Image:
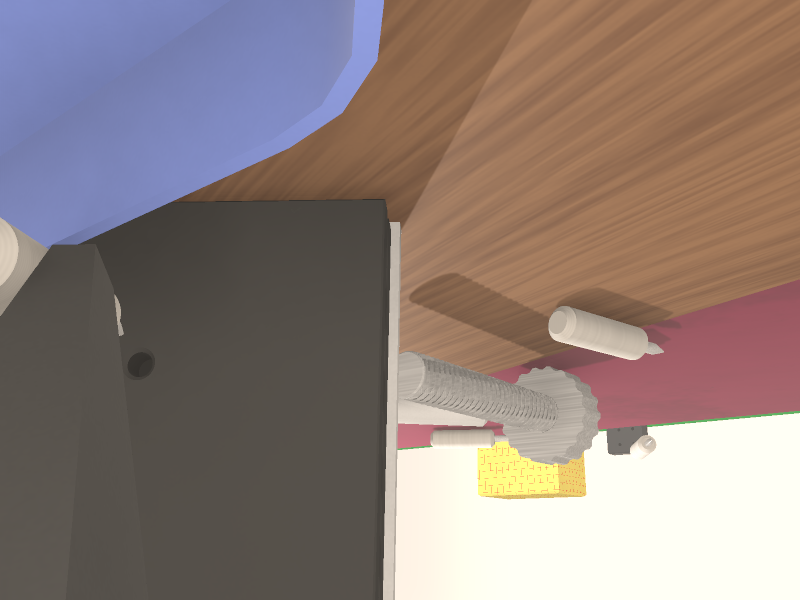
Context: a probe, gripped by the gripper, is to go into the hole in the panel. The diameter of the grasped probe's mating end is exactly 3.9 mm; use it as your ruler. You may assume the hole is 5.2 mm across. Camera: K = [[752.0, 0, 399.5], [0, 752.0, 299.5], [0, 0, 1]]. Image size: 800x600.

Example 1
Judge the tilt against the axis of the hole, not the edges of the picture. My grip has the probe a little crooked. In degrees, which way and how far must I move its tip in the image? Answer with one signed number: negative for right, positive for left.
-4°

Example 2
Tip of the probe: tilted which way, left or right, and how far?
4° to the left

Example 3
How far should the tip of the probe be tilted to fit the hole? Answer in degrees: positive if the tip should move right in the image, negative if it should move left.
+4°

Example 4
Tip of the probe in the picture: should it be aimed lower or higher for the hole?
lower

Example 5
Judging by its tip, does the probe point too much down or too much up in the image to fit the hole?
up

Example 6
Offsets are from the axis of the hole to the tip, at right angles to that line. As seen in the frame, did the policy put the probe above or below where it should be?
Above
